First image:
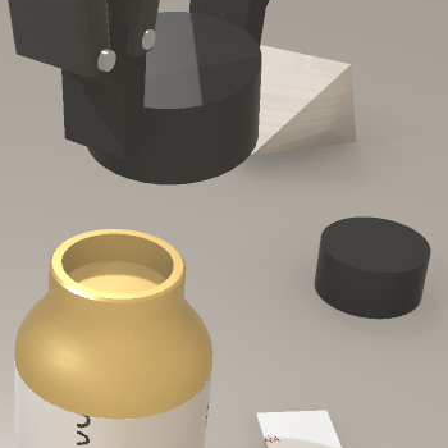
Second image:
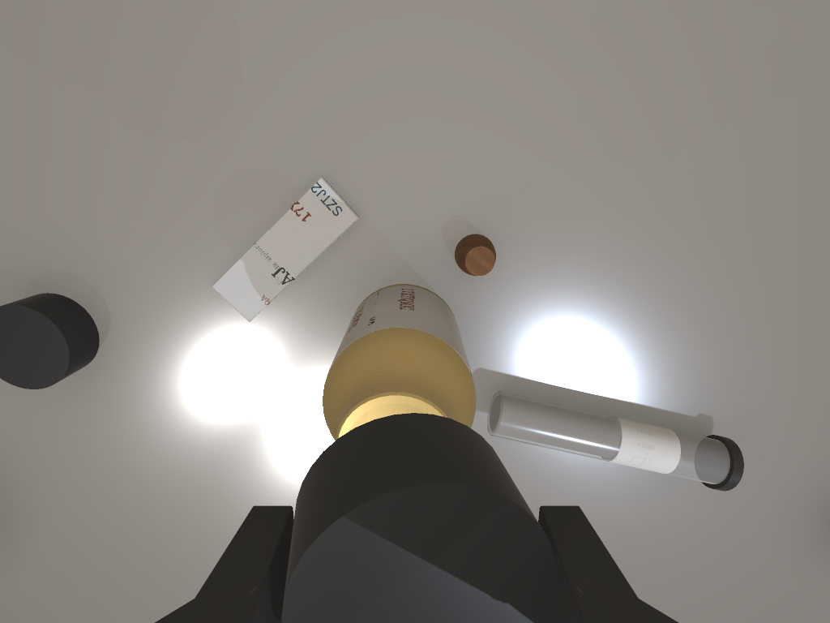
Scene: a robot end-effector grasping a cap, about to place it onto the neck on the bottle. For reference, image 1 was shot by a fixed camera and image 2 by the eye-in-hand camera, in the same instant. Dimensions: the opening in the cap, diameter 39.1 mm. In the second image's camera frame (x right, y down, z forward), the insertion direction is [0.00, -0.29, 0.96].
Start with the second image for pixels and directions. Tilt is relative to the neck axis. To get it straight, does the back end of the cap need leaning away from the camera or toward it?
Away from the camera

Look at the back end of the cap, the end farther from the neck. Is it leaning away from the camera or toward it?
Toward it

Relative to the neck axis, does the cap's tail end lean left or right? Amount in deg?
9° right

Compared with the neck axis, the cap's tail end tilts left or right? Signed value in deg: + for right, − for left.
9

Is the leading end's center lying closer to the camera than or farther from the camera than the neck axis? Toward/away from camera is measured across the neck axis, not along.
closer

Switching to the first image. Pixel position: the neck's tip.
(117, 262)

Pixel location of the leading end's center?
(170, 133)

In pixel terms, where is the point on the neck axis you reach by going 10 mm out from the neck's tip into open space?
(119, 231)

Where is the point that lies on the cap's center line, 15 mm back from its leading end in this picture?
(170, 82)

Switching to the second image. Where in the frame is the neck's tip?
(396, 448)

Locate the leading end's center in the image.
(405, 510)

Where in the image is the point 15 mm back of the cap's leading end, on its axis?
(418, 568)

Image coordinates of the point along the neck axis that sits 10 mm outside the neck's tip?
(395, 468)

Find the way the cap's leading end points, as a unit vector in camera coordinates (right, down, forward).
[-0.16, -0.25, 0.95]

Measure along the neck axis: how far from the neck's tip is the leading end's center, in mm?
47.3 mm

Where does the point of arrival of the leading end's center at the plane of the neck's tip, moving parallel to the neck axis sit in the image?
(408, 399)

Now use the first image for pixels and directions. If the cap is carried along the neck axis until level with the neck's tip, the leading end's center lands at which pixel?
(160, 289)

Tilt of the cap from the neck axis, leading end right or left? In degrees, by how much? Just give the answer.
4° right

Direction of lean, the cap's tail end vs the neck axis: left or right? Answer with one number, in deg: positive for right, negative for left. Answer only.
-4
